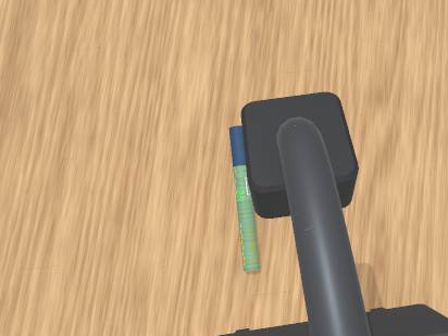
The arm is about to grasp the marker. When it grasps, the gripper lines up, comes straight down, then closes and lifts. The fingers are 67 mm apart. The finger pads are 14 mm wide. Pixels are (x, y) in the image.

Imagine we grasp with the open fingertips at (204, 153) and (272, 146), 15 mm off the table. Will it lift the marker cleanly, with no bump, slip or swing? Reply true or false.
false
